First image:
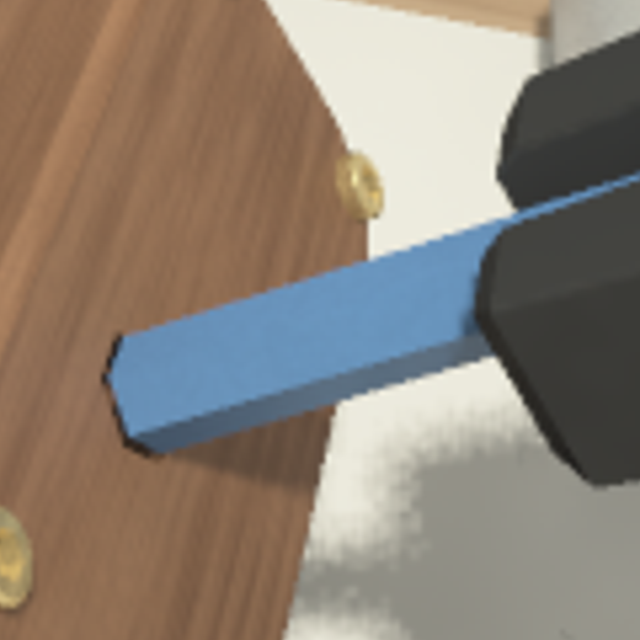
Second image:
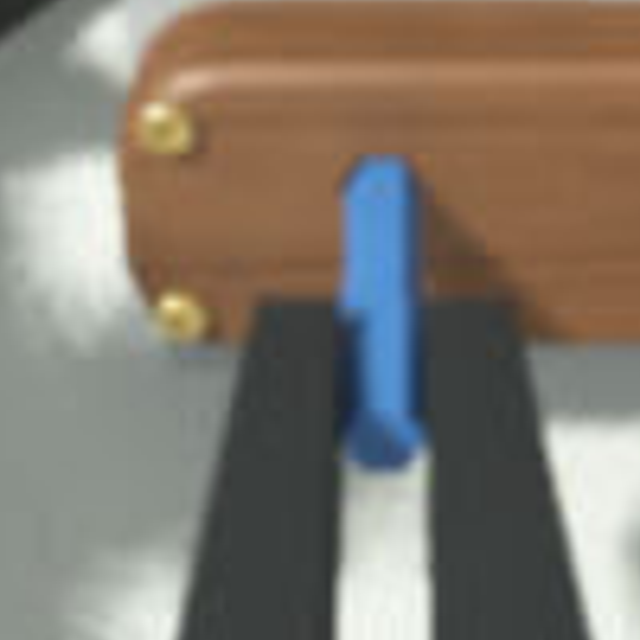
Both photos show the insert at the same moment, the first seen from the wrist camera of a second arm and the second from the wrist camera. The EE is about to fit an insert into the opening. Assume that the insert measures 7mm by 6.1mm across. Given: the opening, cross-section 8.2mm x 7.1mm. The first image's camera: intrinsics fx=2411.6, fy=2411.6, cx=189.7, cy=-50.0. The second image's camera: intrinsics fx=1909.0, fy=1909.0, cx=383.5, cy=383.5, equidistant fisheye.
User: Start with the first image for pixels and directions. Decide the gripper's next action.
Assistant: It's lined up and straight, so guide it straight in.

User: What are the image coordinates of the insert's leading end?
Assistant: (142, 395)

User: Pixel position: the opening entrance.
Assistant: (139, 398)

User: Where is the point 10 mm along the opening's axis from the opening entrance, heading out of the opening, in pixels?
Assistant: (288, 353)

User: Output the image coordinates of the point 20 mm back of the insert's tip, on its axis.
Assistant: (450, 301)

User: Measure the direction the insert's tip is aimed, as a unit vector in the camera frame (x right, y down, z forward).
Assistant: [-0.85, 0.33, 0.41]

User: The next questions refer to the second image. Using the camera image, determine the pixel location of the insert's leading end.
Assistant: (384, 188)

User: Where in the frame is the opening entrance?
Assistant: (381, 187)

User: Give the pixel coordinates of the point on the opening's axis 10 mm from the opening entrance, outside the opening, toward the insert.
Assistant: (381, 246)

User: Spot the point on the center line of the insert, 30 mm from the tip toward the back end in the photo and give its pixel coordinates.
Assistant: (384, 382)

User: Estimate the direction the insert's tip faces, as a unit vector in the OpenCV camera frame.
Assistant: [0.00, -0.61, 0.79]

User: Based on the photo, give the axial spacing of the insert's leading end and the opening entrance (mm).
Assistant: 0.2 mm

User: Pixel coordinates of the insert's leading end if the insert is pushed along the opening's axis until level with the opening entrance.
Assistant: (384, 187)

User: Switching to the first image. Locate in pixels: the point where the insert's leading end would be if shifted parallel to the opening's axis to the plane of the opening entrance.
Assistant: (140, 396)

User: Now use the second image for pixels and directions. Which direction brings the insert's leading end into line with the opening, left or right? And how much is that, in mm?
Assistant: Left, 0.2 mm

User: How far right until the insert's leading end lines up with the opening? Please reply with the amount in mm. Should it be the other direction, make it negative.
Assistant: -0.2
